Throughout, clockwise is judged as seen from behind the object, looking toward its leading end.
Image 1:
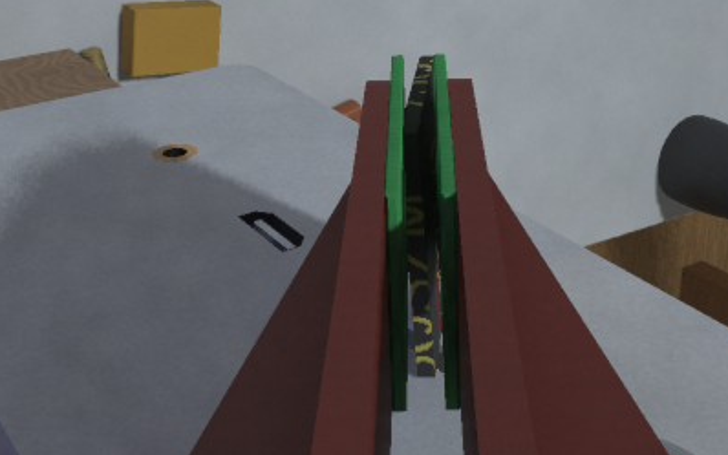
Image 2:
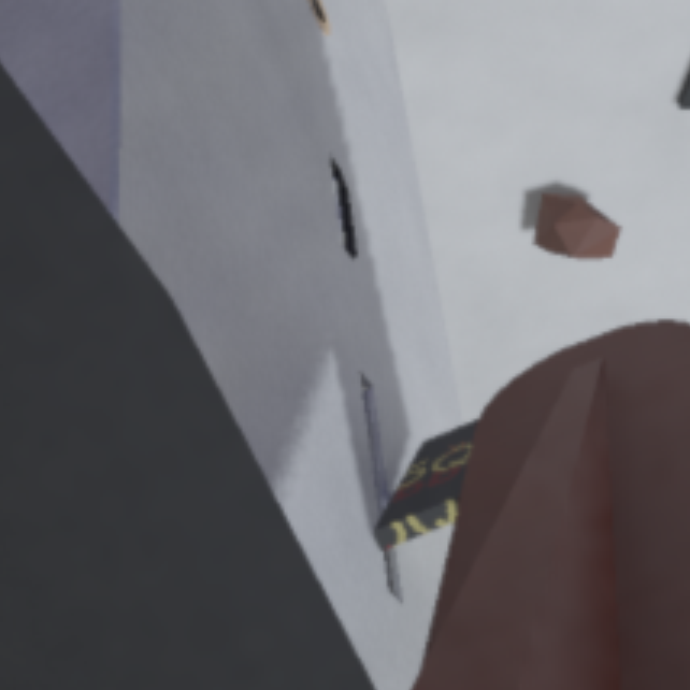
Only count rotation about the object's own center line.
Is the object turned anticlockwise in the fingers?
no
